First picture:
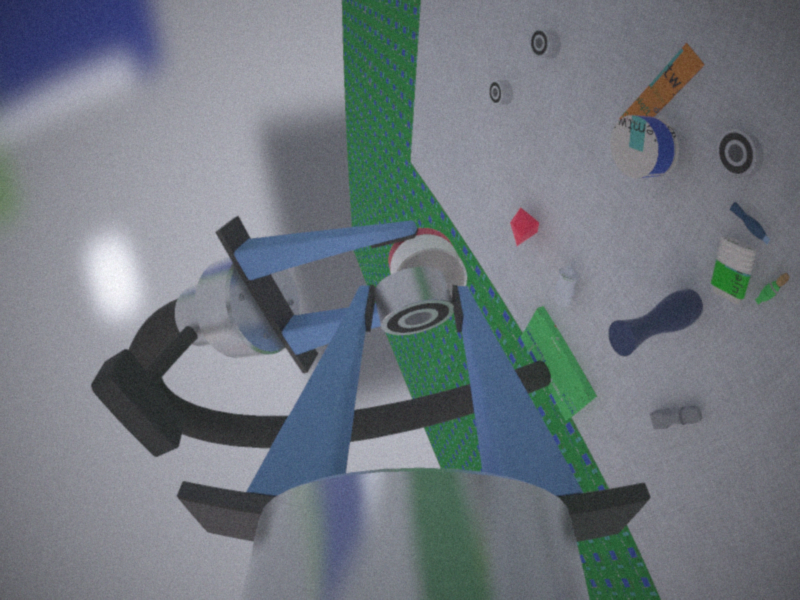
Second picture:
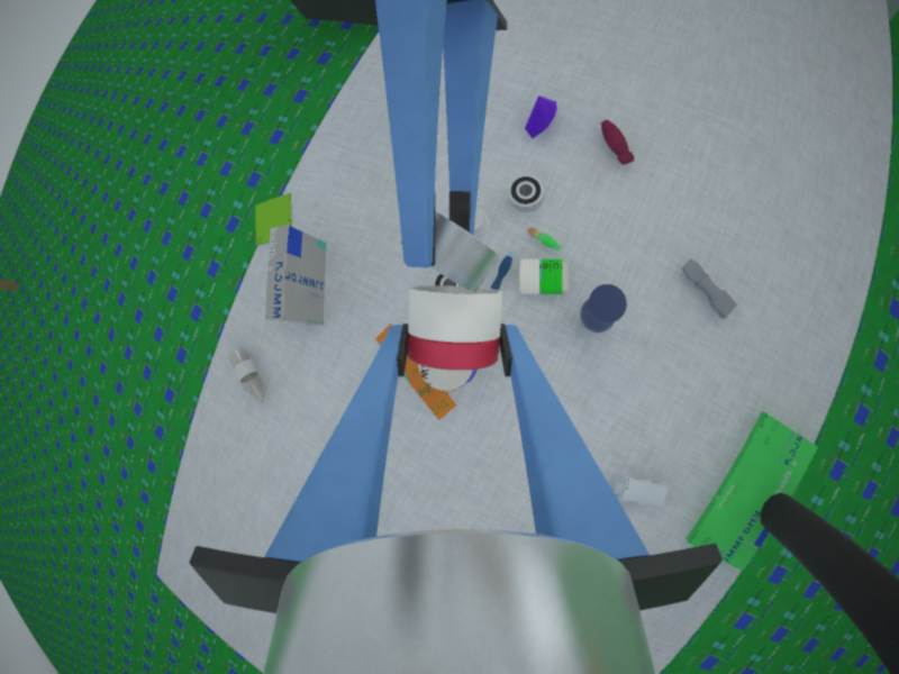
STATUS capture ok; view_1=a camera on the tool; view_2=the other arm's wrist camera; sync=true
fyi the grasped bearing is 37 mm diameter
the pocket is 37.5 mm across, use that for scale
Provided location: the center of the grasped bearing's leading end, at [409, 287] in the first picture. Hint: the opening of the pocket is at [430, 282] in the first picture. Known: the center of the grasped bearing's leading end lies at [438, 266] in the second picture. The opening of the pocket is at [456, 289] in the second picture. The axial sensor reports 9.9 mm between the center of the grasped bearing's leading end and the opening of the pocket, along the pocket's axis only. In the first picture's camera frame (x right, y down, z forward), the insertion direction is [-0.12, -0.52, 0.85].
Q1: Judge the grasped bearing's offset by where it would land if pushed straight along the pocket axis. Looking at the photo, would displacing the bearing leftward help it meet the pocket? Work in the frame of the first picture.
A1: No

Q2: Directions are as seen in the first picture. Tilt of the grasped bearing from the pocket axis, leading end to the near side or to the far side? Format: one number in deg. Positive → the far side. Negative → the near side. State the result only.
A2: -32

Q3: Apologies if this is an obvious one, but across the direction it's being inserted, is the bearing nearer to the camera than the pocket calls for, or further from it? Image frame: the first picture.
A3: nearer

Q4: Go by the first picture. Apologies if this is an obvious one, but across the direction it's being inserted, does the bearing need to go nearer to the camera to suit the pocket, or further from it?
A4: further
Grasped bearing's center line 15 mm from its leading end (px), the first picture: [416, 313]
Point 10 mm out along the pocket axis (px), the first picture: [434, 291]
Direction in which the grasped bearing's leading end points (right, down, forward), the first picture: [-0.23, -0.87, 0.44]
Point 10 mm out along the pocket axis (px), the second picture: [457, 266]
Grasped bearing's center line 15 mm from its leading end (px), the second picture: [459, 236]
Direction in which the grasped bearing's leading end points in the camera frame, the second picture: [-0.56, 0.80, 0.21]
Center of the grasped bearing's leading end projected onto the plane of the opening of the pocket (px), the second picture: [437, 290]
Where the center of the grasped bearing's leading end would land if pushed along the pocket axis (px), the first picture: [406, 278]
